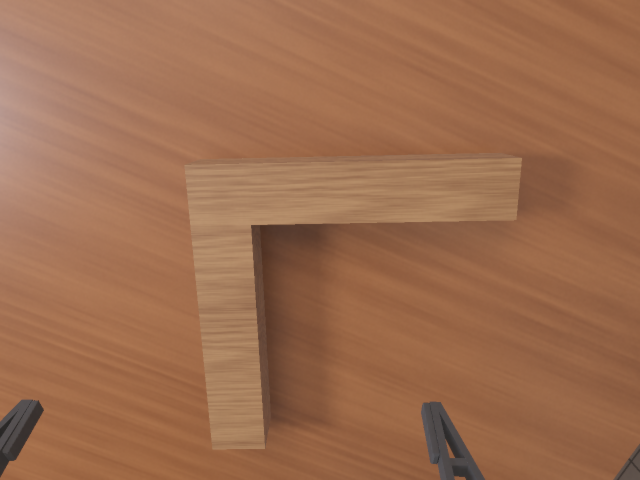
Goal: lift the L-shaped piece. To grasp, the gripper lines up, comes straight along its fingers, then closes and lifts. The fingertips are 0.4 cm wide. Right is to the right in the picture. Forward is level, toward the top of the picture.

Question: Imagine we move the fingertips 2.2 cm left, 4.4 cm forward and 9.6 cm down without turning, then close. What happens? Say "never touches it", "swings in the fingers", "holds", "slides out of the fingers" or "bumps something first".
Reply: bumps something first

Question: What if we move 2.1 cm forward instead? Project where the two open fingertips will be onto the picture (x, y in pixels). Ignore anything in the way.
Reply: [28, 329] and [426, 330]

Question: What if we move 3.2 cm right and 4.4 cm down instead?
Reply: [206, 329] and [488, 330]

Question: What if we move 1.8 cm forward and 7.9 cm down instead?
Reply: [148, 251] and [386, 251]

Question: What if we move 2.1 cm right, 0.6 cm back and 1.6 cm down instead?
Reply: [149, 389] and [481, 390]

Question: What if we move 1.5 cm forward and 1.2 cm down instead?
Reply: [59, 329] and [416, 330]

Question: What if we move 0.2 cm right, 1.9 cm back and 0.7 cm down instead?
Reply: [73, 449] and [419, 451]
